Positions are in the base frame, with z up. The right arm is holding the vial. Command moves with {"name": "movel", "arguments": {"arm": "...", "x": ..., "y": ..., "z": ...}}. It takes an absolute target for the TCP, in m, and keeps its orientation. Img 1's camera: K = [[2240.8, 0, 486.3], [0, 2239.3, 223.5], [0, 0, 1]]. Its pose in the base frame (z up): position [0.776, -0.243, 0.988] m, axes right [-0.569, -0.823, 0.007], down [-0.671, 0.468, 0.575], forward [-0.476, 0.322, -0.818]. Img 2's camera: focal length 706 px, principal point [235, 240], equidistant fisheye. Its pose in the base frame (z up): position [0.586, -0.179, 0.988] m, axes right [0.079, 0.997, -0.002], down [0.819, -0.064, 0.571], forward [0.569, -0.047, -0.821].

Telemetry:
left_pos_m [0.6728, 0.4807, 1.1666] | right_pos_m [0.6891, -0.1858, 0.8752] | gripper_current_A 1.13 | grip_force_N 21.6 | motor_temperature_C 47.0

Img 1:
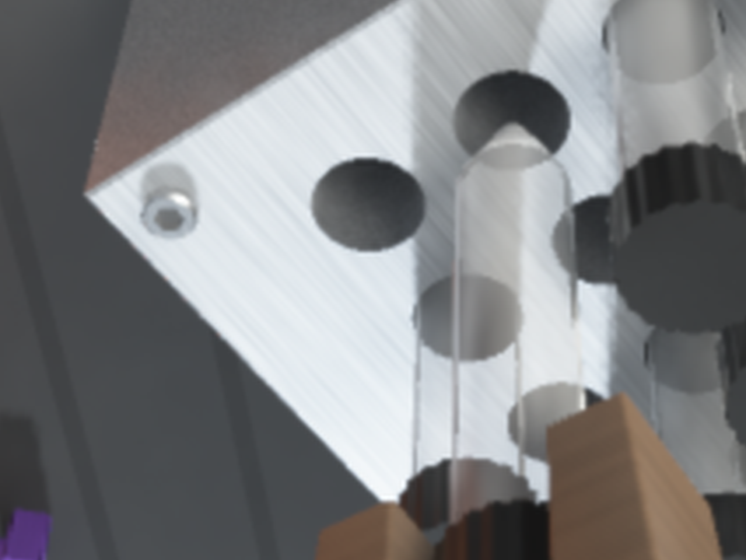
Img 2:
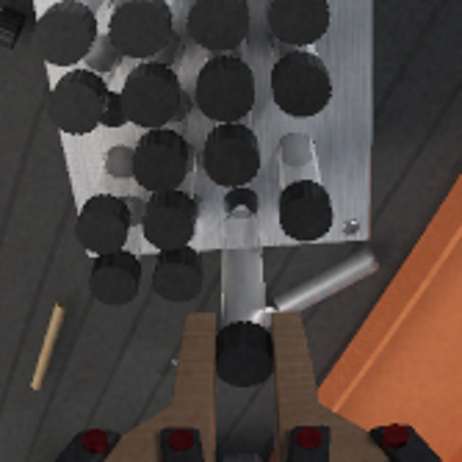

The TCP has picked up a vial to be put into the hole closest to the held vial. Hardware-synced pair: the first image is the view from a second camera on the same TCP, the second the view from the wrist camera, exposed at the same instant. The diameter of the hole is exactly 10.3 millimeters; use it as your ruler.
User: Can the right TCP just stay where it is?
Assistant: {"name": "movel", "arguments": {"arm": "right", "x": 0.6891, "y": -0.1858, "z": 0.8752}}

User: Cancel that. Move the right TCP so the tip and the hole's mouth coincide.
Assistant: {"name": "movel", "arguments": {"arm": "right", "x": 0.6891, "y": -0.1858, "z": 0.8729}}
